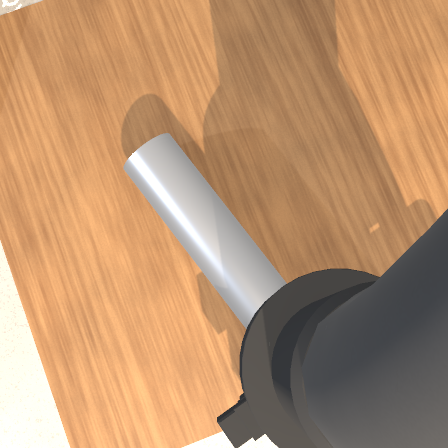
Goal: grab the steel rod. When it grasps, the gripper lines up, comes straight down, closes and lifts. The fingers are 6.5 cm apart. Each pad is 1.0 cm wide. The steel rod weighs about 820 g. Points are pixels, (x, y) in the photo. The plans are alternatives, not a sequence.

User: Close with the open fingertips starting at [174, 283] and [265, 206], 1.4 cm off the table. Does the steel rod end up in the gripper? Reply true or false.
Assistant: true

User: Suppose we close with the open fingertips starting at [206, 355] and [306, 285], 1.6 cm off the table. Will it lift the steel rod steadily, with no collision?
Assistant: No

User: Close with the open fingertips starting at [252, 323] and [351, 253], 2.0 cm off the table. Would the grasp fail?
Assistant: Yes

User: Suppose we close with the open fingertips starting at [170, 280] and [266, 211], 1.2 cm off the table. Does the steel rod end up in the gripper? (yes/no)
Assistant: yes
